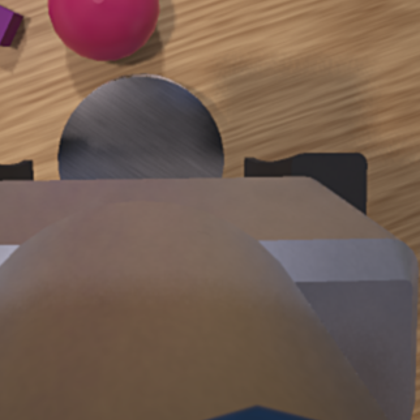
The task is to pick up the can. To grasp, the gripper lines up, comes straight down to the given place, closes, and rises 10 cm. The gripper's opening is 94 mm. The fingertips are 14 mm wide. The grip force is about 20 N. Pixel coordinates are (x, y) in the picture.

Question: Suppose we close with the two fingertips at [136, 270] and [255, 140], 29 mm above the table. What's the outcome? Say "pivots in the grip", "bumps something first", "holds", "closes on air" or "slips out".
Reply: slips out
